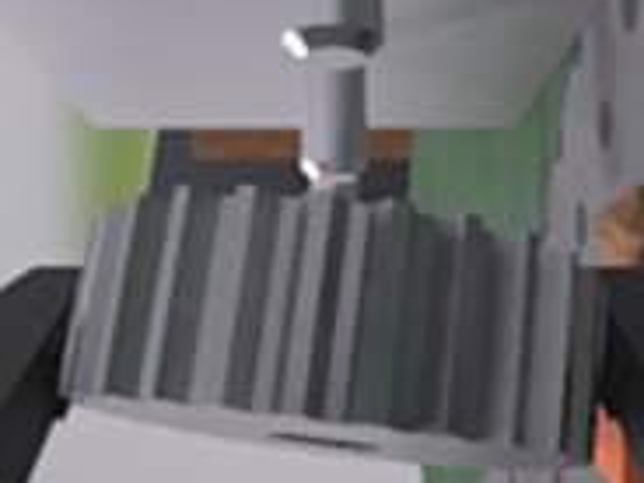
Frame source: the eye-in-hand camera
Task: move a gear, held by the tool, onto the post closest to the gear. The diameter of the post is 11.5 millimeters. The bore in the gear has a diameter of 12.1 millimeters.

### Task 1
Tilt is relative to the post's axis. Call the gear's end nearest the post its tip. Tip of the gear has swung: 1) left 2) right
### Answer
2

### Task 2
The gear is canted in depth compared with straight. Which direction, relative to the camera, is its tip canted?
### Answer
Away from the camera

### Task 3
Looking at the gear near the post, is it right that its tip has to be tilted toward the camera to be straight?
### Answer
Yes

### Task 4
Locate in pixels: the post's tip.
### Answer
(333, 59)

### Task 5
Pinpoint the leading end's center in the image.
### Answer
(346, 273)

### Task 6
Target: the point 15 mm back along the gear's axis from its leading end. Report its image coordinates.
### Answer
(328, 414)

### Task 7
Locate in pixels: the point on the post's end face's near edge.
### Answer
(333, 47)

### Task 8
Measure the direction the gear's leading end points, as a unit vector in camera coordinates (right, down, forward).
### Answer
[0.13, -0.92, 0.38]

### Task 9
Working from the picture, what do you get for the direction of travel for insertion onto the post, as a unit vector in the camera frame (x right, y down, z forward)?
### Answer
[0.00, -0.97, 0.26]

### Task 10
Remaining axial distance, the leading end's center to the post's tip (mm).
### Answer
23.7 mm

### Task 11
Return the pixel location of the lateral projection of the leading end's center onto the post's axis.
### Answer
(333, 273)

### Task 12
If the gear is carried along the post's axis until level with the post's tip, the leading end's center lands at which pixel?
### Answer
(345, 60)

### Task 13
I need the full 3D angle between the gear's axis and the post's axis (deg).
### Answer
10°
